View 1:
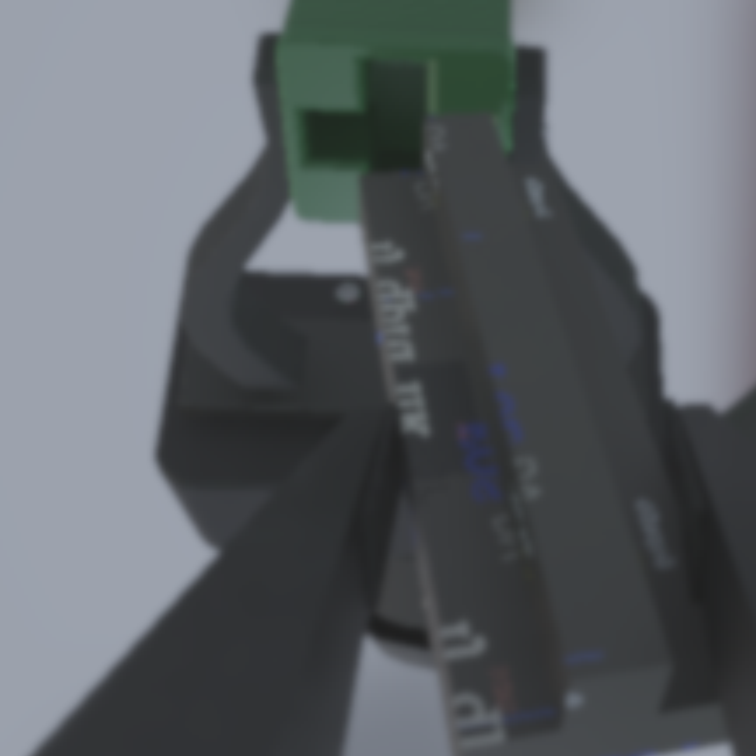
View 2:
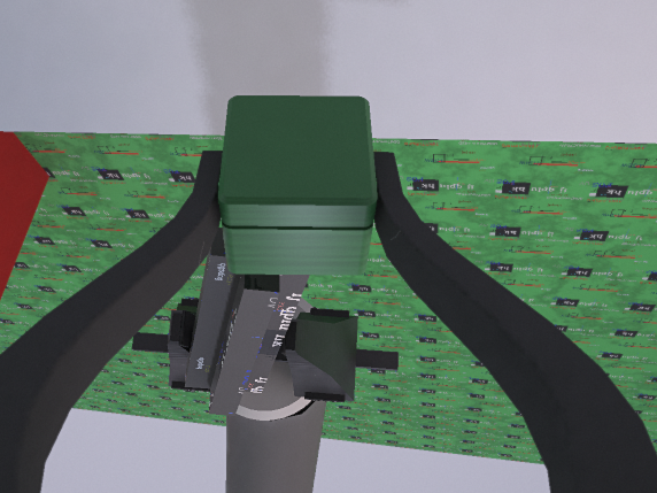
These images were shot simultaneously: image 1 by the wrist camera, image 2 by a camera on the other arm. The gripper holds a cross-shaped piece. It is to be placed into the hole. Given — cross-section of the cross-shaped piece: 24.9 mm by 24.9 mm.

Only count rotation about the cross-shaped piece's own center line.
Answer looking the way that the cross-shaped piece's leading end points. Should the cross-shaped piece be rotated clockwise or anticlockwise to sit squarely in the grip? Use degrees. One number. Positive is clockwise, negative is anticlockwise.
-5
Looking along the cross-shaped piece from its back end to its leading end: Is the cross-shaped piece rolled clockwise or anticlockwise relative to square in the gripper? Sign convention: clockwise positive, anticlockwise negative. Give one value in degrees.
5
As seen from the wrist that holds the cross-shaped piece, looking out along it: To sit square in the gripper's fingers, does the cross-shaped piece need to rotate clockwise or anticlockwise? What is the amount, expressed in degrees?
Anticlockwise, 5 degrees
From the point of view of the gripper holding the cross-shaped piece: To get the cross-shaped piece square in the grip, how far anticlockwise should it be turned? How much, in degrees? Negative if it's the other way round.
5
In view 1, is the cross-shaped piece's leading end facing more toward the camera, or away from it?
Away
